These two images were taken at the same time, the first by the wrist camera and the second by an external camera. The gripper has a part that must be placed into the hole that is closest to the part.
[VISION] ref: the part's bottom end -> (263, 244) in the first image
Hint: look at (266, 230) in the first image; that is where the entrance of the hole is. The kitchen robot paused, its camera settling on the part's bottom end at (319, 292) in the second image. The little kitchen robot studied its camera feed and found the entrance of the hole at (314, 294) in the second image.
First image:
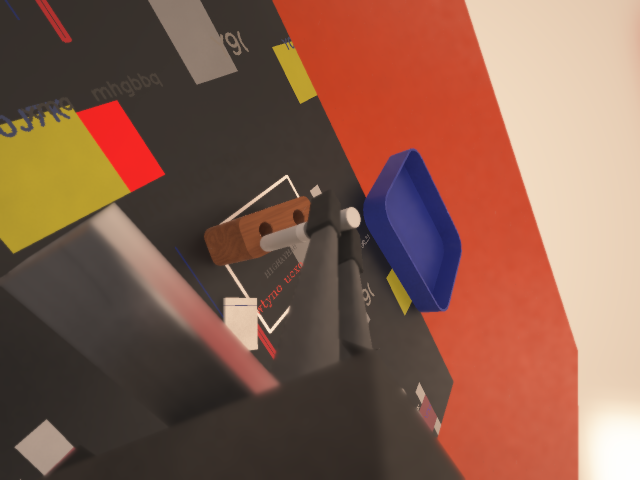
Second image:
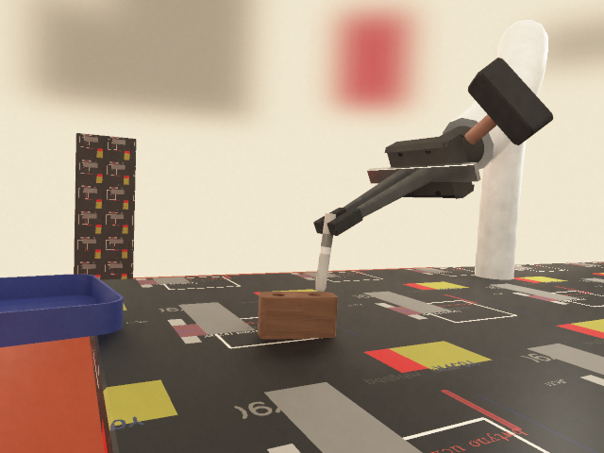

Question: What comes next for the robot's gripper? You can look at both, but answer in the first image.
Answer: Tilt the part's tail end 5° away from the viewer, pivoting on its tip. Move the part 7.2 mm toward the top of the picture and 5.6 mm away from the viewer. Then guide it straight in.
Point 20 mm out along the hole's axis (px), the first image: (291, 223)
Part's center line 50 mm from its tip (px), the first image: (325, 225)
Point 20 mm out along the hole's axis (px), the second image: (315, 270)
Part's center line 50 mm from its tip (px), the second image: (327, 234)
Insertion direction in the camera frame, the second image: [-0.04, 1.00, 0.05]
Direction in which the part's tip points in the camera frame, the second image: [-0.13, 0.99, 0.08]
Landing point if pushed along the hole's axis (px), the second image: (319, 292)
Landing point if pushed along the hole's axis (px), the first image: (262, 244)

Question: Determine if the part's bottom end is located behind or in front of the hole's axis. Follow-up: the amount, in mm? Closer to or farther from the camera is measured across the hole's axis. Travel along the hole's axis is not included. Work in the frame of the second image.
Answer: Behind, 8.0 mm

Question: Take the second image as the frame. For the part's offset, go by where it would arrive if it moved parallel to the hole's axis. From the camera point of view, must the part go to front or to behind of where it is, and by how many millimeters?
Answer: To front, 8.0 mm
